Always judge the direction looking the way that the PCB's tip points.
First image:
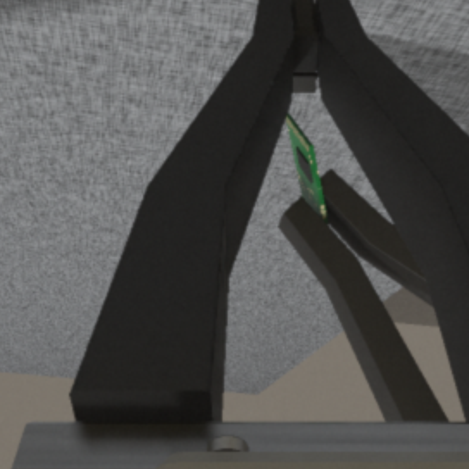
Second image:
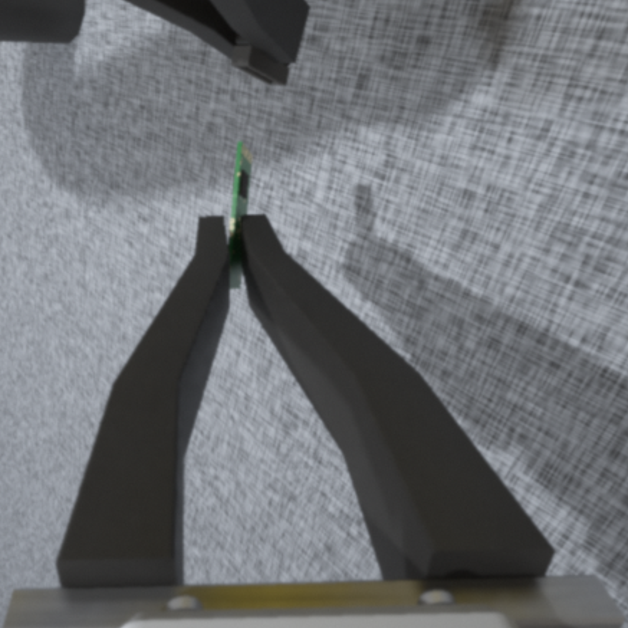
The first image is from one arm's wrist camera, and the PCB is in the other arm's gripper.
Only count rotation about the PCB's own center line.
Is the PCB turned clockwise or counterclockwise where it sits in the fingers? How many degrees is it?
16.7 deg counterclockwise

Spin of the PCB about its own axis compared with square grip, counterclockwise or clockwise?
Counterclockwise
